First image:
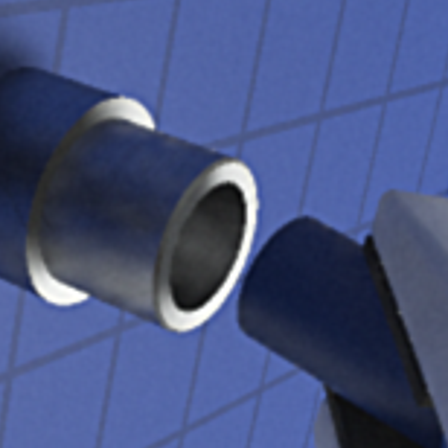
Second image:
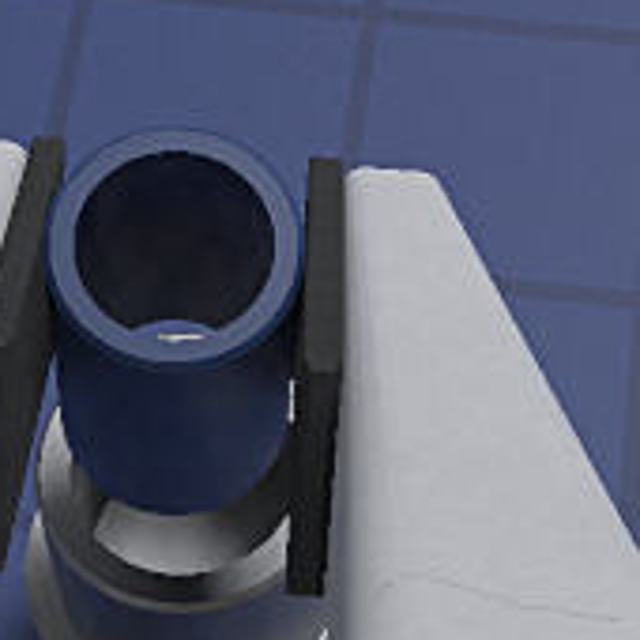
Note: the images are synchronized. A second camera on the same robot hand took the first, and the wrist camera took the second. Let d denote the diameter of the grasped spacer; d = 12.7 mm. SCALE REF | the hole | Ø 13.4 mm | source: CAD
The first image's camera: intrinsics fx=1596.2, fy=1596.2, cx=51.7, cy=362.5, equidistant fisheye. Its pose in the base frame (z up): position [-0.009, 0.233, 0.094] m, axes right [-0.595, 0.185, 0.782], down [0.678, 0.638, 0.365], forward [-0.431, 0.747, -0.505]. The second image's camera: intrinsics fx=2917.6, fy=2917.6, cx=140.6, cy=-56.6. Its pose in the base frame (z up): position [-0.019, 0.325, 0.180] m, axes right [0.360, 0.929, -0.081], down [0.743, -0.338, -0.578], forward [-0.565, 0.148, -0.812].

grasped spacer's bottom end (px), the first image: [281, 277]
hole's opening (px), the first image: [209, 247]
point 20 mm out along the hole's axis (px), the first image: [392, 321]
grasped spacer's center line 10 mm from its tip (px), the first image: [365, 327]
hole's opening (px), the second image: [185, 465]
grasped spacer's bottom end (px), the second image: [174, 403]
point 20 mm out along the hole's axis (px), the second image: [158, 299]
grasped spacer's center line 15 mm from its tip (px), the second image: [174, 308]
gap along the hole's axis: 8.3 mm
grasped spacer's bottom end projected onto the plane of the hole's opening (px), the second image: [184, 468]
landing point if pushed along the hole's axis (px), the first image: [208, 247]
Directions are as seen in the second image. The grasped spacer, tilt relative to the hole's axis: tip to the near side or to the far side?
far side
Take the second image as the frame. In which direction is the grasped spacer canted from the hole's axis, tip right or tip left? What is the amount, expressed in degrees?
2.9° left
